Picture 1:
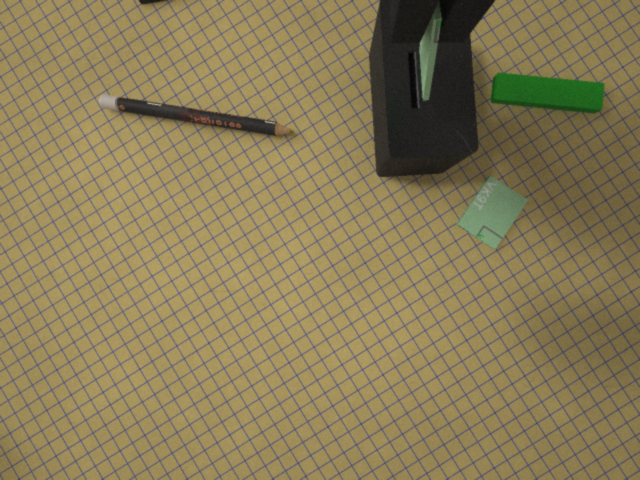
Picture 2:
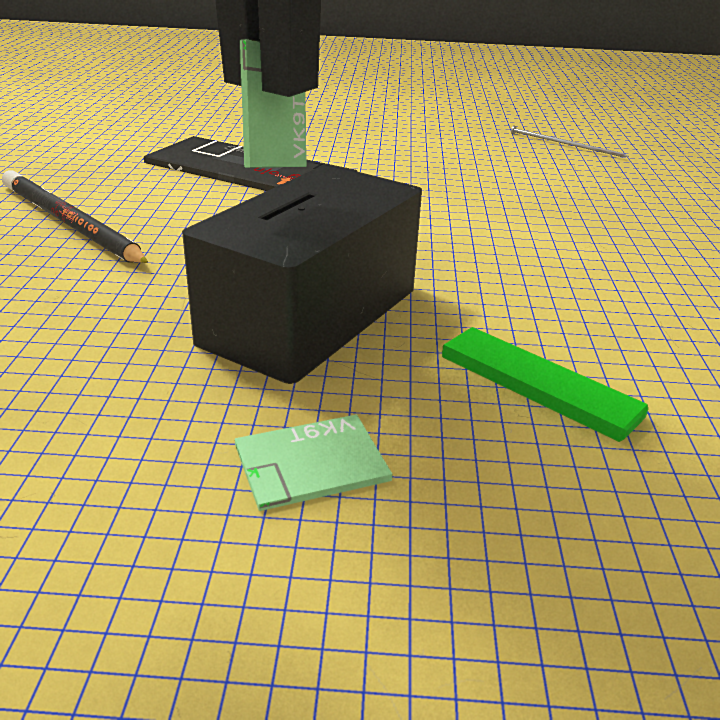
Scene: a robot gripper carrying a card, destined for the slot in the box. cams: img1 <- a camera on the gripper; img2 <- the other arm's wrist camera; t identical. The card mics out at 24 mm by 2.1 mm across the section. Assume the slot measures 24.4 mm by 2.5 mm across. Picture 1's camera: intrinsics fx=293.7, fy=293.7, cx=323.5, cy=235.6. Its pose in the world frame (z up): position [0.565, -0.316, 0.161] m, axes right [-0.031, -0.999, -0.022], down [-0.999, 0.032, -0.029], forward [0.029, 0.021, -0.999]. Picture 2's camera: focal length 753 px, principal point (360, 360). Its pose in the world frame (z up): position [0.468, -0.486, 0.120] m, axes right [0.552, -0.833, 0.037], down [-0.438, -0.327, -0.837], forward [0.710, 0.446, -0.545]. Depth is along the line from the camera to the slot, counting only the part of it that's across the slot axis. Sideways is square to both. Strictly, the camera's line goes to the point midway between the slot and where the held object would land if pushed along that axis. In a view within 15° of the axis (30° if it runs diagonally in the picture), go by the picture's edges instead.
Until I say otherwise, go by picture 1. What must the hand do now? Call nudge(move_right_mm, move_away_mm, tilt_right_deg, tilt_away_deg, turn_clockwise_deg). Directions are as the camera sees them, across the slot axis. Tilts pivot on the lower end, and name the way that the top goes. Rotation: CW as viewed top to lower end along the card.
nudge(-2.8, 4.6, 17, -7, -3)
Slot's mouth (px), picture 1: (413, 79)
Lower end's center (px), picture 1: (423, 74)
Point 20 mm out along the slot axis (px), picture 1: (429, 49)
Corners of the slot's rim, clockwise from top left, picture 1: (408, 52), (414, 51), (418, 107), (412, 107)
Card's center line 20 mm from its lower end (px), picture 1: (429, 26)
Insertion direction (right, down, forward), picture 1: [0.02, 0.03, 1.00]
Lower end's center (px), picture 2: (276, 167)
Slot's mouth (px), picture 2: (288, 205)
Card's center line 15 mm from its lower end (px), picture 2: (275, 111)
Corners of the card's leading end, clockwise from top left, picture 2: (244, 167), (300, 166), (306, 166), (250, 167)
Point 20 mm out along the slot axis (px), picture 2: (287, 138)
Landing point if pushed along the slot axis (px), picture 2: (277, 211)
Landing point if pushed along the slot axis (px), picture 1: (414, 92)
